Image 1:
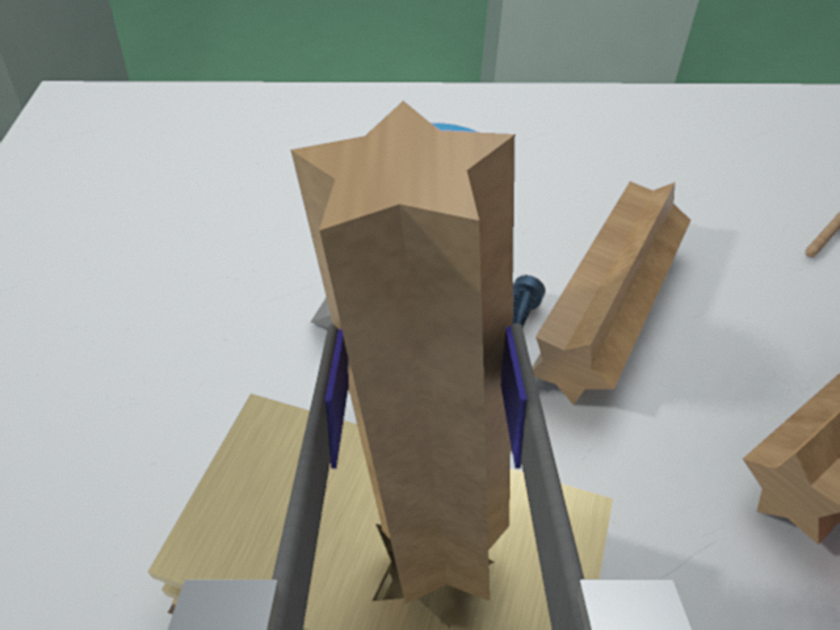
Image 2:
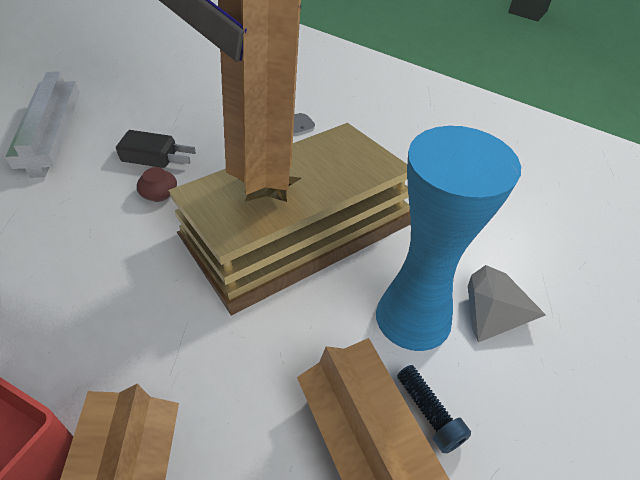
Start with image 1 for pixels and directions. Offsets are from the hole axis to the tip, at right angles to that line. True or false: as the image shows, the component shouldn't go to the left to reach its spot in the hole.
False

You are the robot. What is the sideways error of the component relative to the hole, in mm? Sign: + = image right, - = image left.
+6.1 mm

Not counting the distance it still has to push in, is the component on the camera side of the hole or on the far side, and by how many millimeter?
On the far side, 0.8 mm.

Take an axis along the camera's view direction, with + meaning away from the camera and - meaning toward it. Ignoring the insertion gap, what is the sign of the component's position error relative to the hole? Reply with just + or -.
+

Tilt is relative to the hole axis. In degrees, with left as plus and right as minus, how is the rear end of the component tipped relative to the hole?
+5°

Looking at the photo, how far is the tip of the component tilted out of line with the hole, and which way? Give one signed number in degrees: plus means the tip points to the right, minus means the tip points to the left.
5°

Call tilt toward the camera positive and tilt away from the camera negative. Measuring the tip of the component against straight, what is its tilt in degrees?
+4°

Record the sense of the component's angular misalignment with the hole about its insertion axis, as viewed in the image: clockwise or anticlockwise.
anticlockwise
